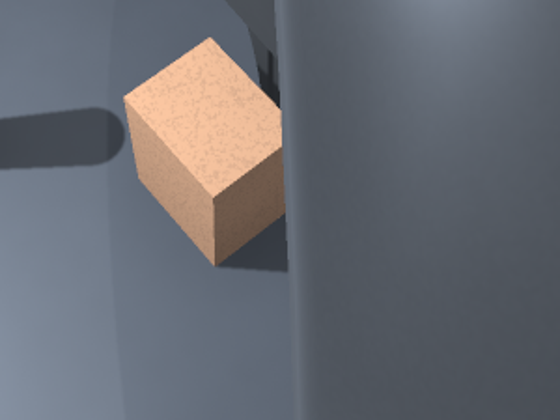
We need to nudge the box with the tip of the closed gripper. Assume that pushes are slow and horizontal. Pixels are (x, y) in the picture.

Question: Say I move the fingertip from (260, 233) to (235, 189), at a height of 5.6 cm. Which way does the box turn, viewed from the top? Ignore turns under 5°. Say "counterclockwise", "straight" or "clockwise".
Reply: straight
